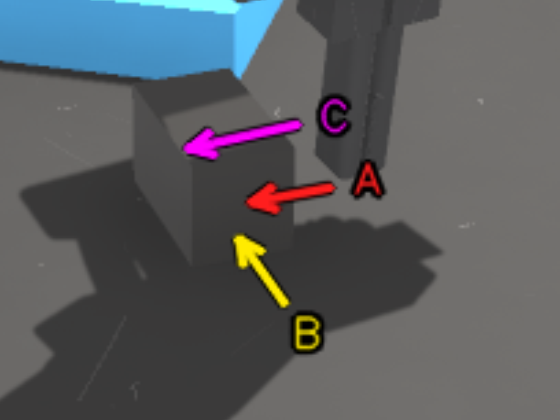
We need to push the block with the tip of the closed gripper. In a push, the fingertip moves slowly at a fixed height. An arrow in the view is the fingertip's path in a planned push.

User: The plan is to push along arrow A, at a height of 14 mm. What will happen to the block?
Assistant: It slides, and turns clockwise by about 25° (seen from above).
